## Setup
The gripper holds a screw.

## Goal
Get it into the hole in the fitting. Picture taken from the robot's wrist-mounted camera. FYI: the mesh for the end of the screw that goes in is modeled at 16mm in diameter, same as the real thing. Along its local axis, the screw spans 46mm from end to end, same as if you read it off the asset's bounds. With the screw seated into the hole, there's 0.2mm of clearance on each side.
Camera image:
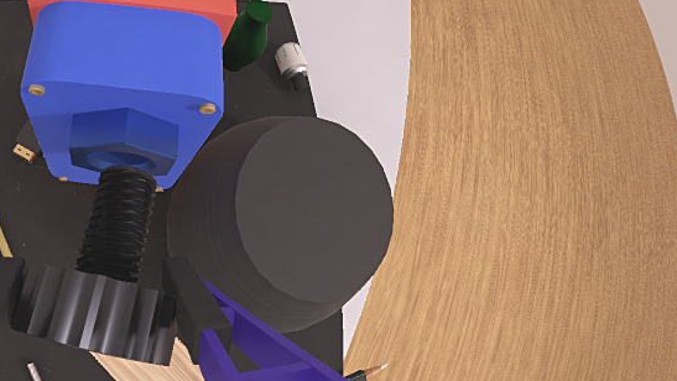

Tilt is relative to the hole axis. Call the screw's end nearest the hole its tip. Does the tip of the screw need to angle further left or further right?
Further left
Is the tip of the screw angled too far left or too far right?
Too far right
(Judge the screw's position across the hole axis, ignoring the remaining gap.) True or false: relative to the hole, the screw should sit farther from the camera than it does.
True
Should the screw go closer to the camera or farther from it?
Farther
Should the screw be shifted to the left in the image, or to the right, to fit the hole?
It should be shifted to the left.
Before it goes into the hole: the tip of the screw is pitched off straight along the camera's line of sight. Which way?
Away from the lens
